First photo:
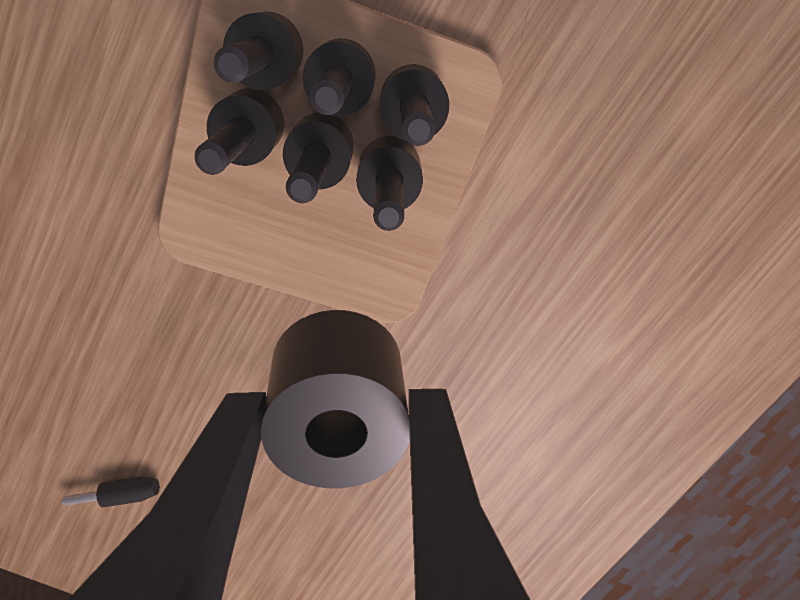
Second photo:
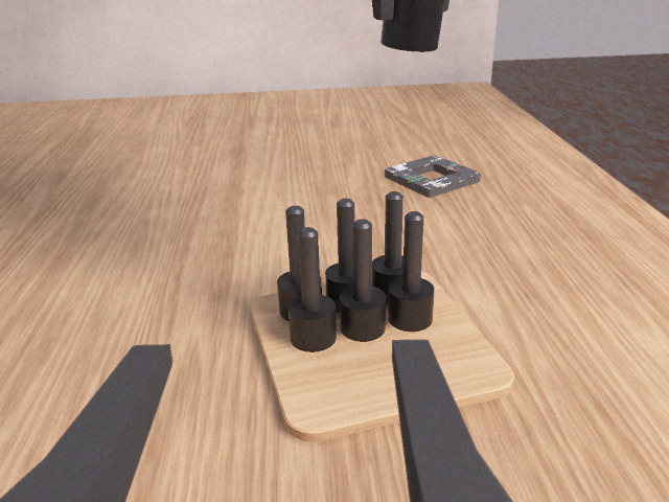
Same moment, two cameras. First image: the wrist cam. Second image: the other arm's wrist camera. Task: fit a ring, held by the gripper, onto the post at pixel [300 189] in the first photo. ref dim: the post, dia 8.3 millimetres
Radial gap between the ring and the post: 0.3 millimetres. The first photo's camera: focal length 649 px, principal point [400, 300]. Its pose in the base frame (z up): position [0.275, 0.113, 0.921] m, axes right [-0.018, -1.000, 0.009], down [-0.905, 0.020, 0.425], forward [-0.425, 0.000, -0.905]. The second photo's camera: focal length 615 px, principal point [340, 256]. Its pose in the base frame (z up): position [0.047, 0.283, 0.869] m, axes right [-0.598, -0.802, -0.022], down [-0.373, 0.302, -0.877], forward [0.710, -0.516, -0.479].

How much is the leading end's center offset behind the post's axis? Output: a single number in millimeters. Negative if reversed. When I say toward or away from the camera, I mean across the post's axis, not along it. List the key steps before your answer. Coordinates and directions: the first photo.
The first photo: leading end at [337, 364], post at [300, 189]
The second photo: leading end at [408, 45], post at [362, 221]
Let g be the gap along the axis, d the offset away from the first photo's camera, and s the offset to the right in the first photo
s ≈ 16.8 mm
In the first photo it looks 22.9 mm out along the axis: 0.3 g + 0.94 d - 0.16 s = 22.9
In the second photo it looks 64.3 mm out along the axis: 0.9 g - 0.41 d + 0.14 s = 64.3
Solving: g = 70.9 mm, d = 4.6 mm
So: 4.6

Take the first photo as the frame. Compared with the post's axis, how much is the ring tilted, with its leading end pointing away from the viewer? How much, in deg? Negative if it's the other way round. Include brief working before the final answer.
If it were straight, the ring would be seen about 31° from end-on
It's seen about 35° from end-on
Its back end leans 35 - 31 = 4° away from the viewer, so its leading end points toward the viewer
So: -4

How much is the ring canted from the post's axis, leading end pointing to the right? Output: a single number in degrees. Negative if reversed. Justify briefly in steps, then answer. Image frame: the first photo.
Leading end at [337, 364]
10 mm back along its center line: [336, 402]
If it were straight, that would be at [331, 398]
The difference has a component of 6.1 px to the right
At about 6.62 px/mm, that's 6.1 / 6.62 = 0.9 mm
Its back end leans asin(0.9 / 10) = 5° that way, so its leading end points to the left
So: -5

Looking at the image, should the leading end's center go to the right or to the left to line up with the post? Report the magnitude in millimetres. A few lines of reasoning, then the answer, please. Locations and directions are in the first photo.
Leading end at [337, 364], post at [300, 189]
Gap along the axis ≈ 70.7 mm
Pushed straight on, it lands at [358, 225]
Its miss has a component of 65.4 px to the right
Scale that way ≈ 3.89 px/mm
Offset = 65.4 / 3.89 = 16.8 mm
So: Left, 16.8 mm

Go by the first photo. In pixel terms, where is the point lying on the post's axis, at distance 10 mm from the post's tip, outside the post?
[295, 200]

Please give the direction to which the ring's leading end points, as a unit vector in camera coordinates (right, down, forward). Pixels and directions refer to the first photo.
[-0.08, -0.49, 0.87]

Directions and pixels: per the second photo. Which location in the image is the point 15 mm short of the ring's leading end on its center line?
[414, 1]

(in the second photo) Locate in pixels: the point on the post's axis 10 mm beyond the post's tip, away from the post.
[362, 199]

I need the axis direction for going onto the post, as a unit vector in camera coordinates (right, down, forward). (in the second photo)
[0.02, 0.88, 0.48]

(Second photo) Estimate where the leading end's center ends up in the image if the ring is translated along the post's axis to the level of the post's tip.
[403, 220]

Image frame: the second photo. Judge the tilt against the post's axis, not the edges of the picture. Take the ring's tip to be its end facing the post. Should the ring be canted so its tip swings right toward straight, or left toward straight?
Right

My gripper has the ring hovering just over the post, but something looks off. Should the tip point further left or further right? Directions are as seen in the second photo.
Further right.
